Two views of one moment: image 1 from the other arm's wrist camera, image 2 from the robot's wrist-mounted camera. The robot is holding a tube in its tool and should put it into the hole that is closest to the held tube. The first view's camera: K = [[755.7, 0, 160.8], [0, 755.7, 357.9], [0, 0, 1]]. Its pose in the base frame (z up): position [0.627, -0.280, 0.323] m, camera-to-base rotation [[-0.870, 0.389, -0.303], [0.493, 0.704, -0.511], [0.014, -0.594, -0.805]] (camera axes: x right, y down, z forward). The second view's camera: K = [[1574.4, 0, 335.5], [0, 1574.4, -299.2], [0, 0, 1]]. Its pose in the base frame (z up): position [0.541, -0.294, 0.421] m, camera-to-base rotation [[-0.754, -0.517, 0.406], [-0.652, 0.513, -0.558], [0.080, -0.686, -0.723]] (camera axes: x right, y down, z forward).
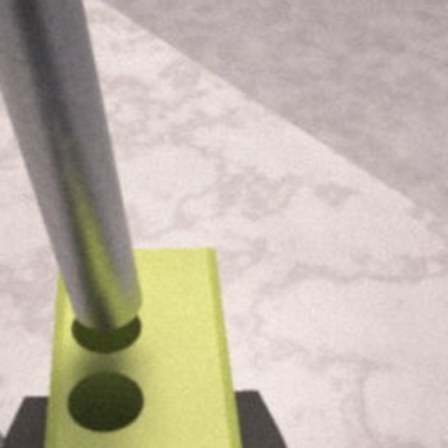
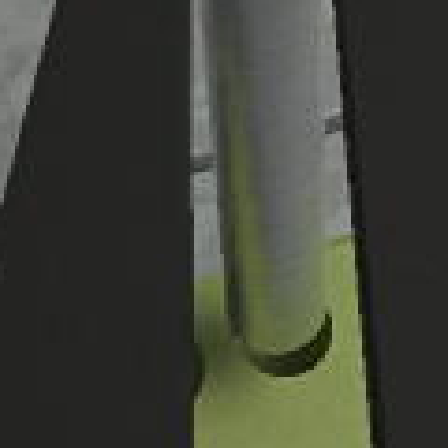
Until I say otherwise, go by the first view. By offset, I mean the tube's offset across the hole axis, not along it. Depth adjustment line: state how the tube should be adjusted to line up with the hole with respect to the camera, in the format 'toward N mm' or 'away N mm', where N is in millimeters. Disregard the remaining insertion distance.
away 2.5 mm

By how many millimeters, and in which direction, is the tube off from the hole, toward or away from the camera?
2.5 mm toward the camera

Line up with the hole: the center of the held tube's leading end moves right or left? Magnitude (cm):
0.05 cm left

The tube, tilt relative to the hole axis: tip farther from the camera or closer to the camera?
Farther

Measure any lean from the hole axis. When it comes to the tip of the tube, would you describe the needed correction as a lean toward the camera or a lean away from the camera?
Toward
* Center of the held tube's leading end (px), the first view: [107, 301]
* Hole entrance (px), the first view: [106, 327]
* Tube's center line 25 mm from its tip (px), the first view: [81, 202]
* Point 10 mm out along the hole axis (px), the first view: [103, 289]
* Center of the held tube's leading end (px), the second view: [276, 305]
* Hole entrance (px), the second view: [282, 326]
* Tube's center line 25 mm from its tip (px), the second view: [271, 199]
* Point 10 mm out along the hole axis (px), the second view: [292, 292]
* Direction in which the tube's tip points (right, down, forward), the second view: [0.00, 0.76, 0.65]
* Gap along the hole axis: 0.94 cm
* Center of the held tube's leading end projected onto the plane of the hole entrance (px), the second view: [267, 336]
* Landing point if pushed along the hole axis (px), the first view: [109, 336]
